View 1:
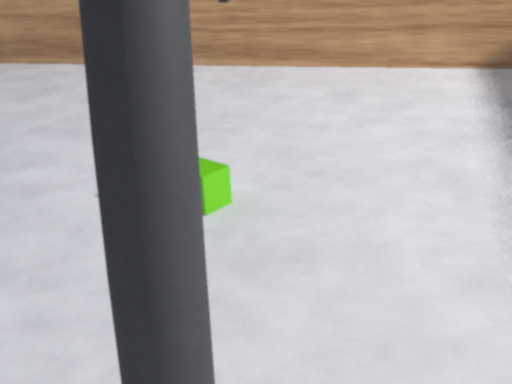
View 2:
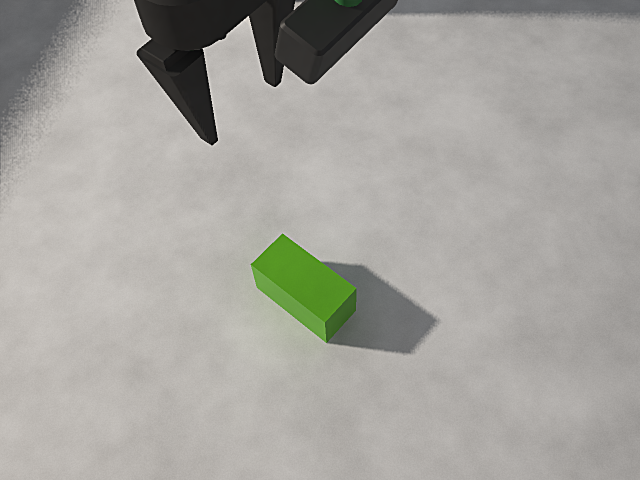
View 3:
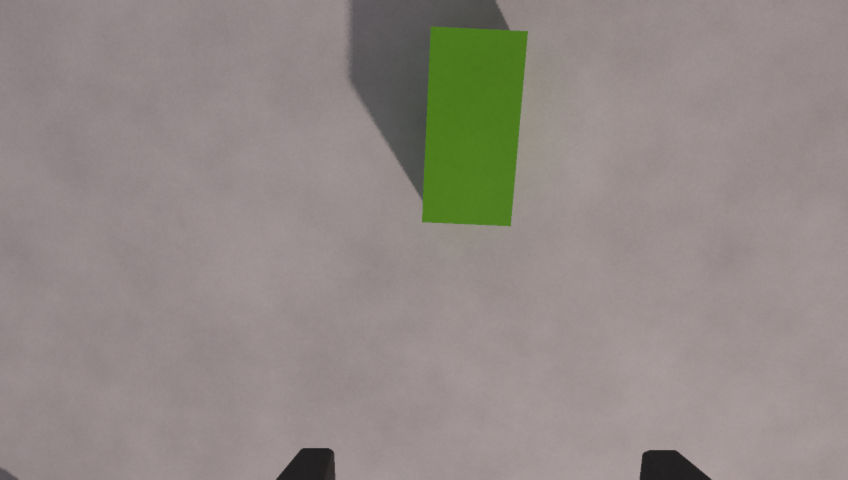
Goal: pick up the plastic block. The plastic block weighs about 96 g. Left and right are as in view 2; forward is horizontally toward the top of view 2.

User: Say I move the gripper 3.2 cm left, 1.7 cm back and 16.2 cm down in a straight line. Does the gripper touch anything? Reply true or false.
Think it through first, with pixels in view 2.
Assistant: Path of the gripper's tip: (242, 110) to (228, 268)
Height above the table: 19.0 cm to 2.9 cm
Nothing is in the way.
Answer: false
